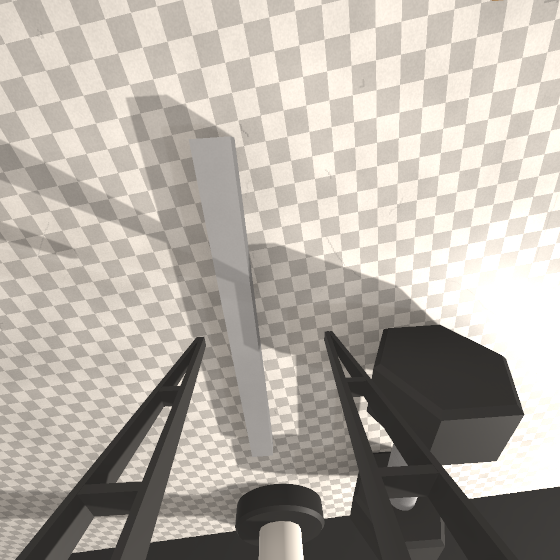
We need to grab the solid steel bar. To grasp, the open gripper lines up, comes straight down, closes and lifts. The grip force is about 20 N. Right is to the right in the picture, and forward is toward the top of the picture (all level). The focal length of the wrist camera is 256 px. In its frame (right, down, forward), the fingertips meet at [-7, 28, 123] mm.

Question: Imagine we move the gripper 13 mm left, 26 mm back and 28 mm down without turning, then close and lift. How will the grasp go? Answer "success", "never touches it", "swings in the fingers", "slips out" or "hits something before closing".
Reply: success

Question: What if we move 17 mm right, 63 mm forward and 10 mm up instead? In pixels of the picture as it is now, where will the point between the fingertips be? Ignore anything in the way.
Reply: [309, 207]

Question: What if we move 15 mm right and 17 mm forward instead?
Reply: [297, 308]

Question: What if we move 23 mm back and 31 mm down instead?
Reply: [266, 334]
